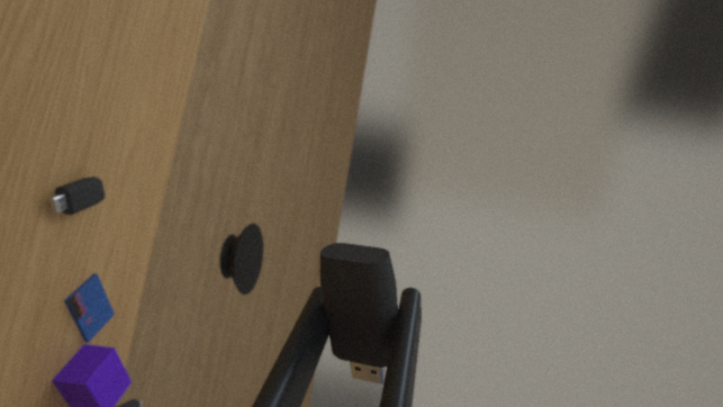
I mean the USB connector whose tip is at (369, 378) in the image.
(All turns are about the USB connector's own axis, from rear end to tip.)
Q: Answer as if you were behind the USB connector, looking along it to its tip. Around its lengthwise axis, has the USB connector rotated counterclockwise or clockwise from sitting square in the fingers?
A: clockwise
